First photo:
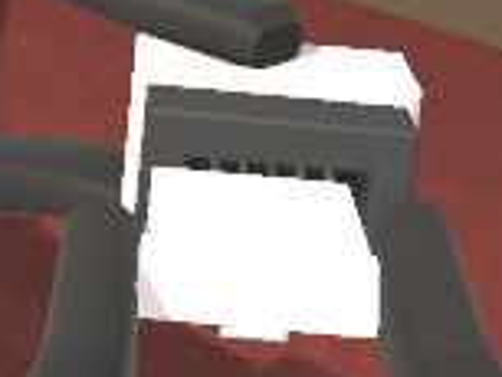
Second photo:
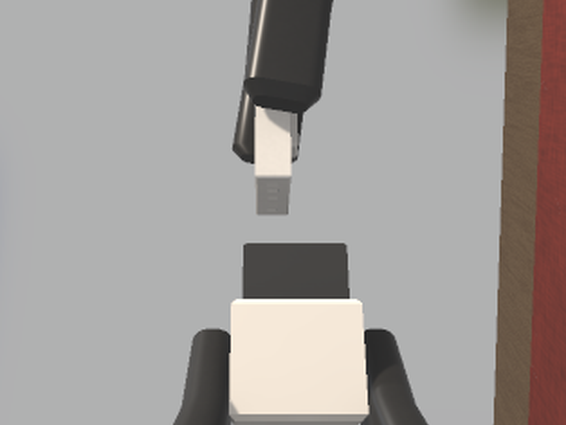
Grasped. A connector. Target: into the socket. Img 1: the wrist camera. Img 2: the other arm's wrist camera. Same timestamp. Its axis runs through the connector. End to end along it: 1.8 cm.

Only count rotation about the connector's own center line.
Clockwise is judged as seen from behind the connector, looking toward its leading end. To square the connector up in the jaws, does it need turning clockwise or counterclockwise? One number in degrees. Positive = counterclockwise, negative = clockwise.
6
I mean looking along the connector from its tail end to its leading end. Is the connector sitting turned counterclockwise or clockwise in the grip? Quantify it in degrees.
clockwise, 6 degrees
